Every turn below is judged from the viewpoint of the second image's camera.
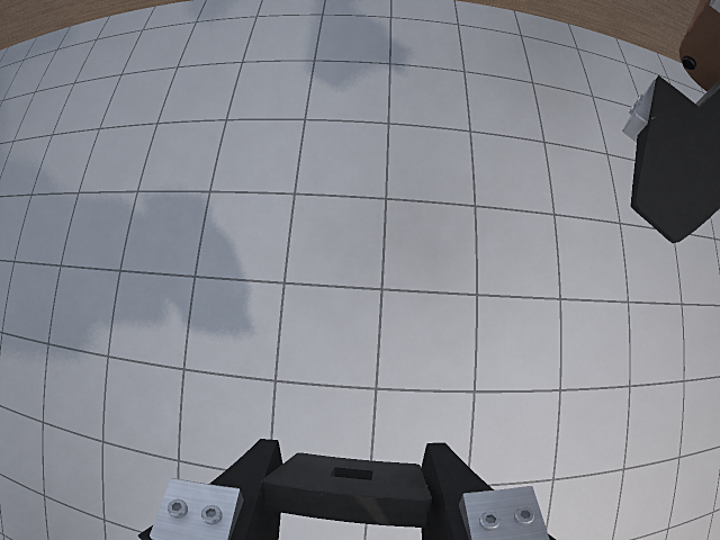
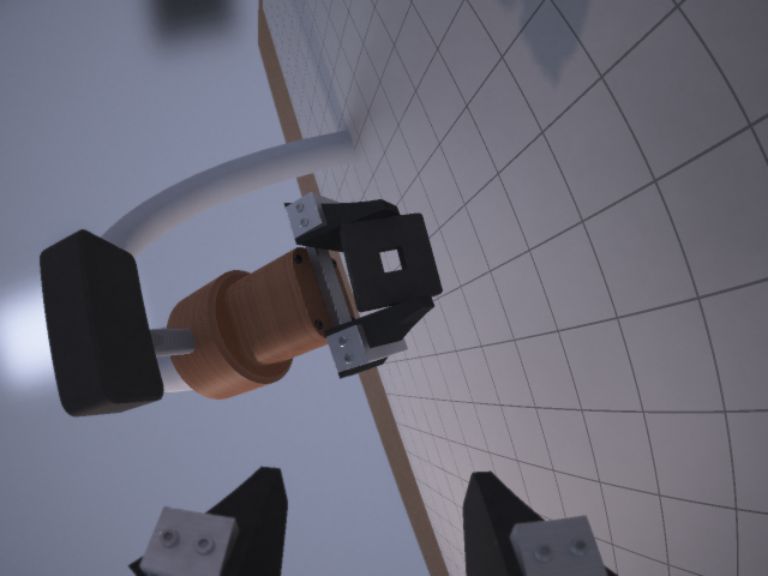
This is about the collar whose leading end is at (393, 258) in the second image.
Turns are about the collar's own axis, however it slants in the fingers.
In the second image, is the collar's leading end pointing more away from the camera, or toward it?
Toward
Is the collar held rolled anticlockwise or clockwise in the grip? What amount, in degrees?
Clockwise, 5°
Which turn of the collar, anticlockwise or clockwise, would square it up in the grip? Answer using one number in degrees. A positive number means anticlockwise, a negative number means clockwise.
5
